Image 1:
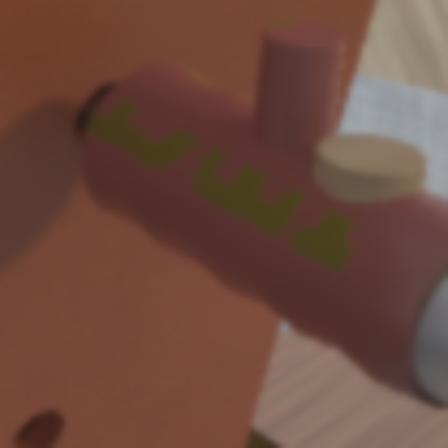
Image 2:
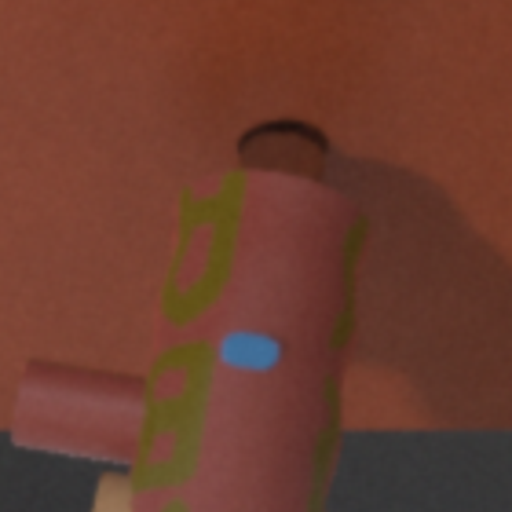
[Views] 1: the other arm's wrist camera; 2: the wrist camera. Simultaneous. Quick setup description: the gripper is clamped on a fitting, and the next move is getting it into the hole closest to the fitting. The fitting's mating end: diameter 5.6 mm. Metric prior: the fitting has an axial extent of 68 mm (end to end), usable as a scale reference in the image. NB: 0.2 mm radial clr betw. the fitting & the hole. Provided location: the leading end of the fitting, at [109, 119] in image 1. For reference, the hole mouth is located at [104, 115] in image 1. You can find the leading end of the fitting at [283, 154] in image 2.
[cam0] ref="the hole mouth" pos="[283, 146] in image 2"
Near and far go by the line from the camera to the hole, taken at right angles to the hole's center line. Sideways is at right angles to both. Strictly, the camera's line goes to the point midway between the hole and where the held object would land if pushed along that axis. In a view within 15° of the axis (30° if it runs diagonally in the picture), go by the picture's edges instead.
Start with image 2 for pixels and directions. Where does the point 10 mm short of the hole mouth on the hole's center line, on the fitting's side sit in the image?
[291, 275]
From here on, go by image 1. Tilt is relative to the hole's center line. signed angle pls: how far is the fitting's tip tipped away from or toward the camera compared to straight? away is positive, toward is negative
+10°
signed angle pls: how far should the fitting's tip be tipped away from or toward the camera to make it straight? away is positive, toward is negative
-10°
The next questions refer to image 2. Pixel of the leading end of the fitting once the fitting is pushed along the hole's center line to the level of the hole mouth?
[283, 146]
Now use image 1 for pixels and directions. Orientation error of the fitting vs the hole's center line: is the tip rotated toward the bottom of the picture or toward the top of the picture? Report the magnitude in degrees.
down, 6 degrees
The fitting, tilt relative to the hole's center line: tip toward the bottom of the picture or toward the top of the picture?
down
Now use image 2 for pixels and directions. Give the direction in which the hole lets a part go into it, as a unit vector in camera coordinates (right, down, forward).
[-0.03, -0.83, 0.56]
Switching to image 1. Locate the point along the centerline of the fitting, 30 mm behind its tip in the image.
[382, 270]
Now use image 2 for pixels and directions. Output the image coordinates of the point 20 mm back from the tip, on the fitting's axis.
[237, 431]
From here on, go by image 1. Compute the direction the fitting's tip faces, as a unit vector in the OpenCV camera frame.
[-0.49, -0.36, 0.80]
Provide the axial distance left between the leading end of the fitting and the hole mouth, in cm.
0.07 cm
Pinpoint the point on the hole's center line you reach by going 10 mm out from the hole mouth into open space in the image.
[186, 178]
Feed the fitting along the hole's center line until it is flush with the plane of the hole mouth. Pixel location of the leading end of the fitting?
[104, 115]
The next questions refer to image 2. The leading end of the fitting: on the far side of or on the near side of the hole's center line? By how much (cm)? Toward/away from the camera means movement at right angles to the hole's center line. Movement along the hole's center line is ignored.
0.00 cm
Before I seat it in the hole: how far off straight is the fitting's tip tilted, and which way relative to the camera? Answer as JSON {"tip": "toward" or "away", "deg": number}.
{"tip": "toward", "deg": 3}
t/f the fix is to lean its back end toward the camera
true
